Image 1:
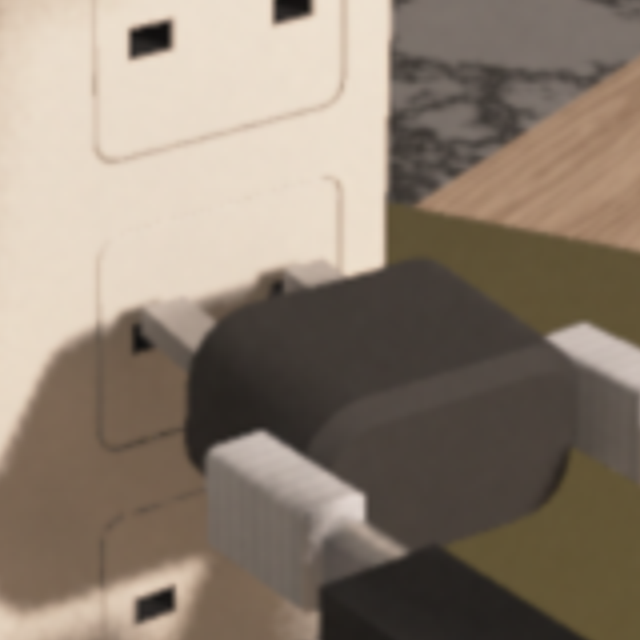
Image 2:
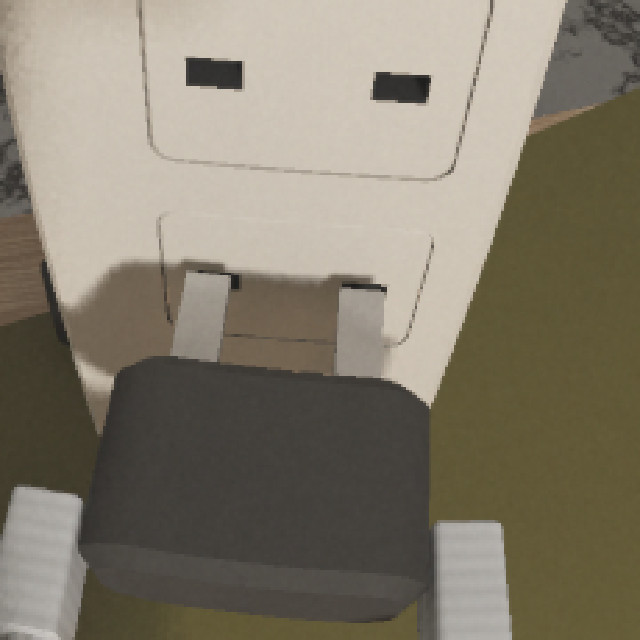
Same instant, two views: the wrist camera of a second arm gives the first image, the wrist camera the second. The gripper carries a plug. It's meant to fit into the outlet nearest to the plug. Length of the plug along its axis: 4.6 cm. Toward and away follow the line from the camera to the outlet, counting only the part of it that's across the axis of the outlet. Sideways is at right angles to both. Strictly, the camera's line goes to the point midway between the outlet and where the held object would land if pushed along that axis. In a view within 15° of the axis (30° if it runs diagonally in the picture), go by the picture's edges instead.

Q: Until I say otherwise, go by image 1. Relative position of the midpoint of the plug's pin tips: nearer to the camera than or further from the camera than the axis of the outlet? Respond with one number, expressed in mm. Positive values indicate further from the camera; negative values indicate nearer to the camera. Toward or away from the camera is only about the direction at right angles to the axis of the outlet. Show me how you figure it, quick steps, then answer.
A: Image 1: tip at (232, 293), outlet at (222, 312)
Image 2: tip at (285, 287), outlet at (291, 286)
Let g be the gap along the axis, d the offset away from image 1's camera, and s the offset downward in image 1
s ≈ -2.8 mm
In image 1 it looks -0.3 mm out along the axis: 0.68 g + 0.73 d = -0.3
In image 2 it looks -0.9 mm across the axis (right is positive): 0.74 d - 0.67 s = -0.9
Solving: g = 3.6 mm, d = -3.8 mm
So: -3.8

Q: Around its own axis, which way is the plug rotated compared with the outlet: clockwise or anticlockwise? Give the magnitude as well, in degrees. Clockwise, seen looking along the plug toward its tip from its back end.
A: 1° clockwise

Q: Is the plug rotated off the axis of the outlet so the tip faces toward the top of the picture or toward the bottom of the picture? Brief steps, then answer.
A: Tip at (232, 293)
30 mm back along its center line: (369, 405)
If it were straight, that would be at (374, 388)
The difference has a component of 16.8 px toward the bottom of the picture
At about 8.24 px/mm, that's 16.8 / 8.24 = 2.0 mm
Its back end leans asin(2.0 / 30) = 4° that way, so its tip points toward the top of the picture
So: Up
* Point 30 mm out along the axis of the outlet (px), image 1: (362, 408)
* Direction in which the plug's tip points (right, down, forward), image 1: [-0.47, -0.34, 0.82]
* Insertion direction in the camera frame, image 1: [-0.49, -0.27, 0.83]
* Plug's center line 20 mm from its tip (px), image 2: (270, 413)
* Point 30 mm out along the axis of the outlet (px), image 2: (276, 467)
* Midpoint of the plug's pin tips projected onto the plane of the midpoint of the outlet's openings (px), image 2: (286, 268)
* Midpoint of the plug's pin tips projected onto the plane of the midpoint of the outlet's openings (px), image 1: (217, 283)

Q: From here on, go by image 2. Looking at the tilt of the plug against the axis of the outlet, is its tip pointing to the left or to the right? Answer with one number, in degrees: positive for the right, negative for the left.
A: 1
